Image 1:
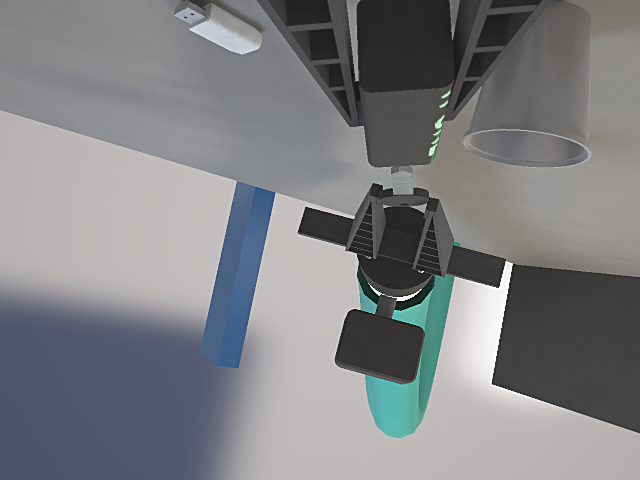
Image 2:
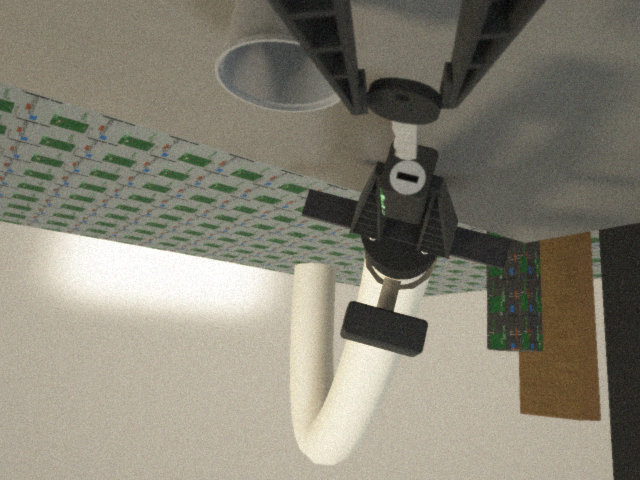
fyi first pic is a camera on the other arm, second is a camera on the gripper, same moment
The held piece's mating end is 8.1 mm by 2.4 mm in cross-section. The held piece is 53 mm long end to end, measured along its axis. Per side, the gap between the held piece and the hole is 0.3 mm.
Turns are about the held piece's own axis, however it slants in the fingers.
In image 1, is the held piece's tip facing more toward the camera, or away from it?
Toward

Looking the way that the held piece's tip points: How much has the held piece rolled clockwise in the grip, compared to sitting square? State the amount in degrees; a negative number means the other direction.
15

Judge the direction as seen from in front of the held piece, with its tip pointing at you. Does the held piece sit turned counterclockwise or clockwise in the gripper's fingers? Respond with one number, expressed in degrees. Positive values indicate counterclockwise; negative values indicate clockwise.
15
